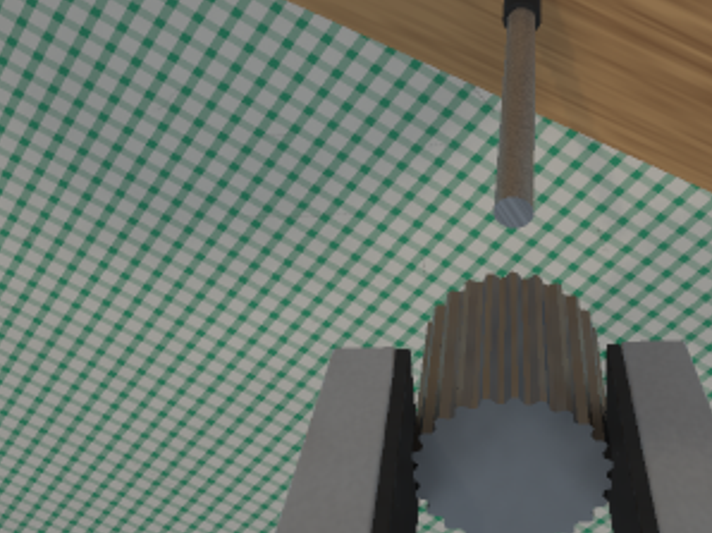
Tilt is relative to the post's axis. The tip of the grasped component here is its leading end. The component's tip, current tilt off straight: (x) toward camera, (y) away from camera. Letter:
y
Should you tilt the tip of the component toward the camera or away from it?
toward
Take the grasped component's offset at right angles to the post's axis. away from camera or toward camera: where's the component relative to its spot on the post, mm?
away from camera, 2 mm
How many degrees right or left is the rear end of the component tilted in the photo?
2° right.
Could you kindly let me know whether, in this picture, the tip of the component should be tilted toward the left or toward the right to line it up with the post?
The tip should be tilted toward the right.
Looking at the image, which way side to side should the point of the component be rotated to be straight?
Right
